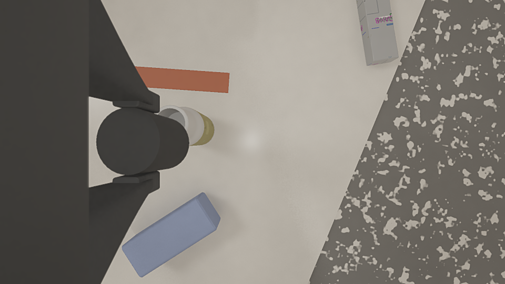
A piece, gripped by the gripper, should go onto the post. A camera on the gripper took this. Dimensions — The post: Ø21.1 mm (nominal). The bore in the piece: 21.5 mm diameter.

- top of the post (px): (170,123)
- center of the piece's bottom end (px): (164,143)
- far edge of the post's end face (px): (152,121)
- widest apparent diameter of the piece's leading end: 51 px
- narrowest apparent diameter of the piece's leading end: 49 px
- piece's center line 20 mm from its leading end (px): (143,142)
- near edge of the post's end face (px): (187,125)
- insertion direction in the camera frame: [0.00, 0.00, 1.00]
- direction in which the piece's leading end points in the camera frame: [0.11, 0.04, 0.99]
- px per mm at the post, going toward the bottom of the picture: 1.8
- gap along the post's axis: 14.2 mm
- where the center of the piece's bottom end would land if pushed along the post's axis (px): (173,143)
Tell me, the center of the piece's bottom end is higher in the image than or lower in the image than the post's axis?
lower
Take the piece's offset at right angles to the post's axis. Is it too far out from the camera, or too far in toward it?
Too far in toward the camera, 3.1 mm.
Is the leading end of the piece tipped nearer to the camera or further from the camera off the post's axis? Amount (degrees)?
nearer, 7 degrees
